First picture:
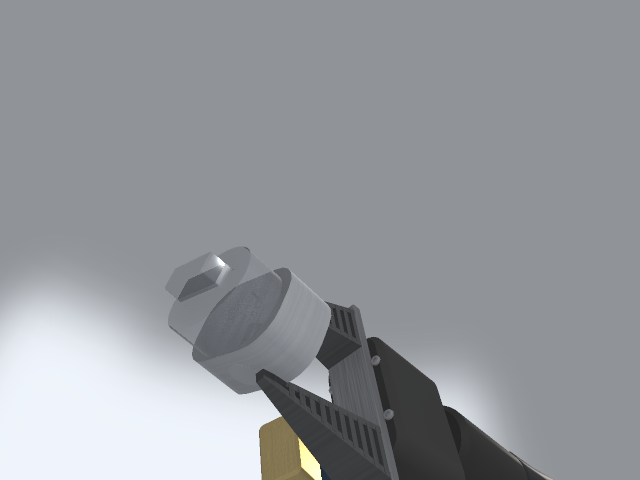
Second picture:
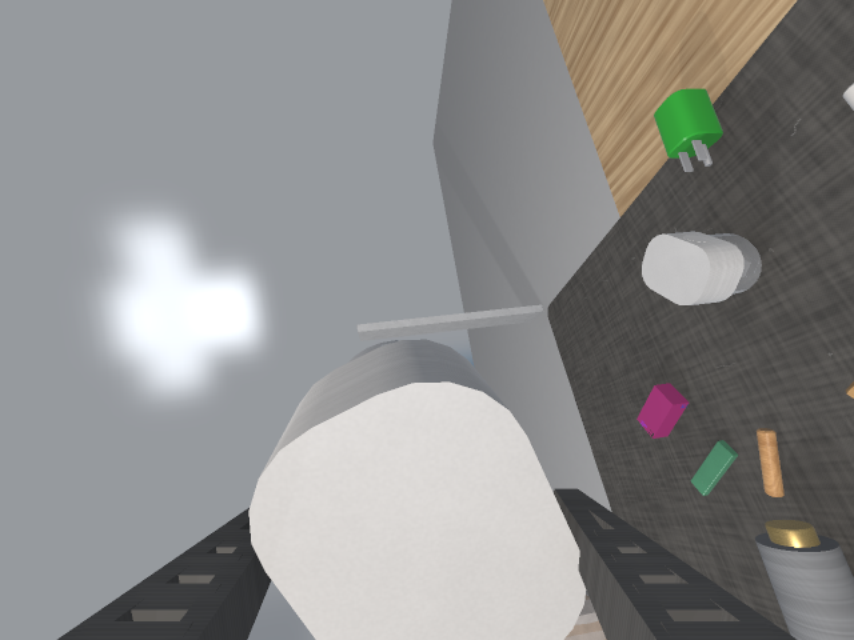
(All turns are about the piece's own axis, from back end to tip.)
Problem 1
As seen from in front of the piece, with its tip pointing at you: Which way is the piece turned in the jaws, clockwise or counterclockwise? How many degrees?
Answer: clockwise, 26 deg
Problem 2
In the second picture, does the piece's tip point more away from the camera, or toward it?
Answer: away
